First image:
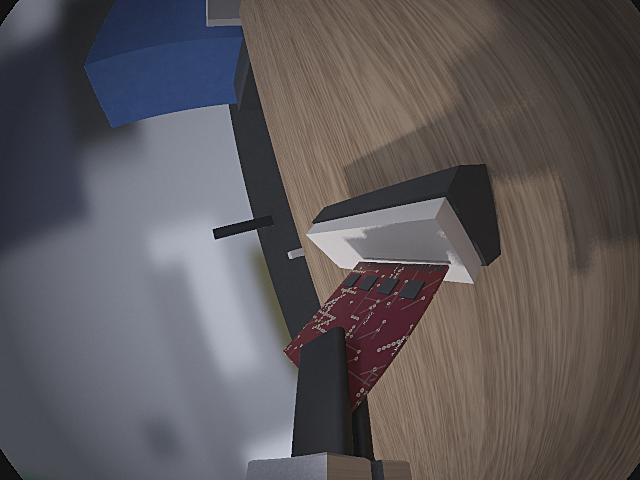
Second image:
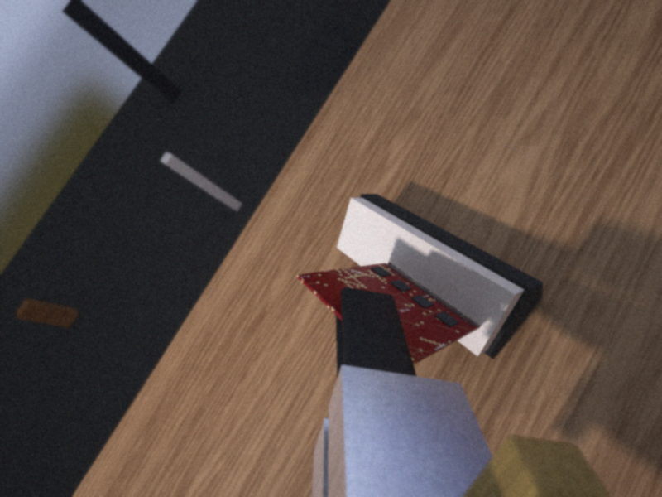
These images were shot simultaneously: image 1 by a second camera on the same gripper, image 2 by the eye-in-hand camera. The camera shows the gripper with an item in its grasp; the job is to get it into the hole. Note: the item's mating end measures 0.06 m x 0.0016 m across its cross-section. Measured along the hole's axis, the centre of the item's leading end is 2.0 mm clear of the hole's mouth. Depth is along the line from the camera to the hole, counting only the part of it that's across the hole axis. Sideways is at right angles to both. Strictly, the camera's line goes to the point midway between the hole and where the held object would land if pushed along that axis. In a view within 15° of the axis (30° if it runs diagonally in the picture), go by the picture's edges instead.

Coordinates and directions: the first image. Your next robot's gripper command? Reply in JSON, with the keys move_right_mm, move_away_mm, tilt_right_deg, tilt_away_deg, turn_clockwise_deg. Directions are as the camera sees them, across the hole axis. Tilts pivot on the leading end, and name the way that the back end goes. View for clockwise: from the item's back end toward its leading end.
{"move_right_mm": -0.1, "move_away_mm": 0.1, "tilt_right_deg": 3, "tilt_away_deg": 4, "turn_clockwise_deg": 0}
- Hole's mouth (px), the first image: (398, 260)
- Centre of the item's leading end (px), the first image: (396, 263)
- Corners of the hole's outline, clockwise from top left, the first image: (361, 257), (448, 261), (450, 264), (364, 259)
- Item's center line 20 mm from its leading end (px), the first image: (373, 296)
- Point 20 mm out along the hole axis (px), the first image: (376, 294)
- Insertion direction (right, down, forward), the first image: [0.59, -0.74, 0.33]
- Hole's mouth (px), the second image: (428, 291)
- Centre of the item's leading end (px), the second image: (426, 292)
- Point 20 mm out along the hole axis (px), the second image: (405, 299)
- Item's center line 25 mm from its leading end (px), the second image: (399, 300)
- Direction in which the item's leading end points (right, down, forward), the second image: [0.72, -0.05, 0.69]
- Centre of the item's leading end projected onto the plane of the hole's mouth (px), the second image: (428, 291)
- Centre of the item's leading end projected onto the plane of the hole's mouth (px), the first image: (398, 260)

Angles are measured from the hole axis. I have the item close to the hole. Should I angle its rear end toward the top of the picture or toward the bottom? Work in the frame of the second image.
Bottom

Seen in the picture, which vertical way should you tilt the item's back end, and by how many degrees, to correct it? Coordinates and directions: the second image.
Down, 2°

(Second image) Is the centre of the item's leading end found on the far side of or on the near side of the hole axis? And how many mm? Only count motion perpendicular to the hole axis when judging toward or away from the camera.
Near side, 0.1 mm
